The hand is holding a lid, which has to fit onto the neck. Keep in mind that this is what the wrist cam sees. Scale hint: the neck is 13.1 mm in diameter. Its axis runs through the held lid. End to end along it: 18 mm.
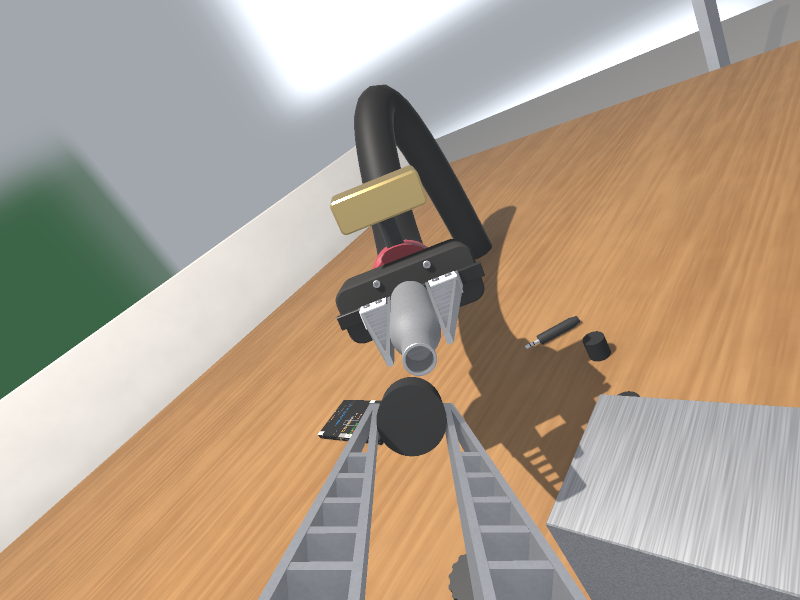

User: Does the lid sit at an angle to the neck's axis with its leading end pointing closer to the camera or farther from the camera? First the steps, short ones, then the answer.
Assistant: Leading end at x=411, y=407
10 mm back along its center line: x=411, y=414
If it were straight, that would be at x=413, y=423
The difference has a component of 8.8 px closer to the camera
At about 3.59 px/mm, that's 8.8 / 3.59 = 2.5 mm
Its tail end leans asin(2.5 / 10) = 14° that way, so its leading end points farther from the camera
=> farther
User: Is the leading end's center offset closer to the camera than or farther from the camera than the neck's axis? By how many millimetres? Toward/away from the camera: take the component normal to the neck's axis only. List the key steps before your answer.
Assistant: Leading end at x=411, y=407, neck at x=419, y=359
Gap along the axis ≈ 46.6 mm
Pushed straight on, it lands at x=407, y=355
Its miss has a component of 5.9 px closer to the camera
Scale that way ≈ 2.55 px/mm
Offset = 5.9 / 2.55 = 2.3 mm
=> 2.3 mm closer
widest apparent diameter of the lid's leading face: 62 px
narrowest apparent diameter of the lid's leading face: 61 px
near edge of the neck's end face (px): x=417, y=343
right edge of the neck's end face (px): x=436, y=357
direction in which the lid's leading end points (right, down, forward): [0.03, 0.04, 1.00]
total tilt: 14 degrees
